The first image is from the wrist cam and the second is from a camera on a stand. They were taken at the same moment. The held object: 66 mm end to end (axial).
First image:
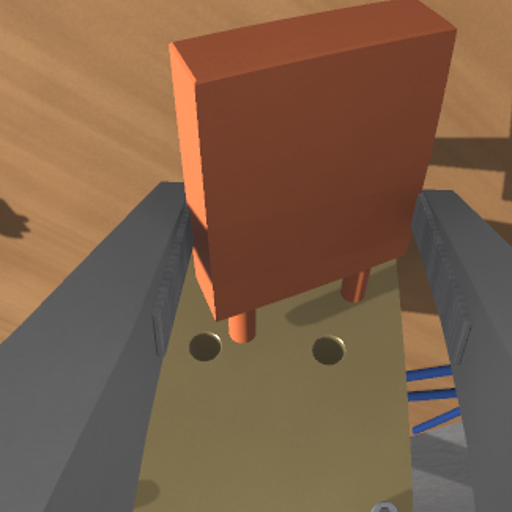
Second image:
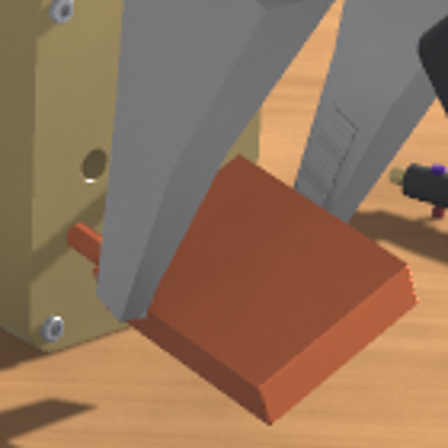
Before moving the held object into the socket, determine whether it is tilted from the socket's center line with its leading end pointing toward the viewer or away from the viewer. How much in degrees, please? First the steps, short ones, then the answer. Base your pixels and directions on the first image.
If it were straight, the held object would be seen about 28° from end-on
It's seen about 35° from end-on
Its rear end leans 35 - 28 = 7° away from the viewer, so its leading end points toward the viewer
Answer: toward, 7°
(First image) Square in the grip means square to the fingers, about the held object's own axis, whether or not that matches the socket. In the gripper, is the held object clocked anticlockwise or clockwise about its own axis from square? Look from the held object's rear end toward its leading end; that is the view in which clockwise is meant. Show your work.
Across its leading end, its midline runs from (230, 337) to (363, 289)
Square in the fingers, that would run from (226, 310) to (372, 315)
So it's rolled about 26° anticlockwise
Answer: anticlockwise
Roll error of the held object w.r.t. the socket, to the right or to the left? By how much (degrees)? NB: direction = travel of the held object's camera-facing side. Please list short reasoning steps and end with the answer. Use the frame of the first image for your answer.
Across its leading end, its midline runs from (230, 337) to (363, 289)
Matched to the socket, that would run from (226, 310) to (372, 315)
So it's rolled about 26° to the right
Answer: right, 26°
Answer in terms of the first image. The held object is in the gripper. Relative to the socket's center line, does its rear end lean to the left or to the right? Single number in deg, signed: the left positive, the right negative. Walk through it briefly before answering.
Leading end at (299, 313)
50 mm back along its center line: (314, 124)
If it were straight, that would be at (307, 148)
The difference has a component of 8.4 px to the right
At about 6.71 px/mm, that's 8.4 / 6.71 = 1.3 mm
Its rear end leans asin(1.3 / 50) = 1° that way, so its leading end points to the left
Answer: -1
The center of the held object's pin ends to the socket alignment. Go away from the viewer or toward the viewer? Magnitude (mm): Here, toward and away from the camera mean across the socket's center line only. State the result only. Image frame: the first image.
toward, 7.6 mm
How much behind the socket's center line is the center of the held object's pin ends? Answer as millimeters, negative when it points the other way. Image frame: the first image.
7.6
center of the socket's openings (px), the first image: (266, 348)
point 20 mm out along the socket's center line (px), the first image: (264, 302)
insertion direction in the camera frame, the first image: [0.06, 0.67, 0.74]
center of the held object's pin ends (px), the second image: (122, 196)
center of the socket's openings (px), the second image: (143, 151)
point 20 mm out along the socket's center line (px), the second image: (209, 183)
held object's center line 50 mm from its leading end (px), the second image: (284, 307)
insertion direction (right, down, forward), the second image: [-0.69, -0.40, 0.60]
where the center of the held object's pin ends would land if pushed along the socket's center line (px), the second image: (117, 193)
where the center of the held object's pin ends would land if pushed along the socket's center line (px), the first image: (299, 317)
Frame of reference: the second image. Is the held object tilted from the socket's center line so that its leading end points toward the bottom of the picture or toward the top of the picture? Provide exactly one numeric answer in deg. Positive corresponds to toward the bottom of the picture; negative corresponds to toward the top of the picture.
-6
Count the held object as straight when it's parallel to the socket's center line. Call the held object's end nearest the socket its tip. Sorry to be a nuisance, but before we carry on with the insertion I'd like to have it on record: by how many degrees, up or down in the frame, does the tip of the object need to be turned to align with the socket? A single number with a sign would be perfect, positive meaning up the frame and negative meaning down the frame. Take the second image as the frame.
-6°
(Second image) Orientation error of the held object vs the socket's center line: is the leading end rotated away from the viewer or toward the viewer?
toward
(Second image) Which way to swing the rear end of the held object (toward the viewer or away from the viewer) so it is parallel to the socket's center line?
toward
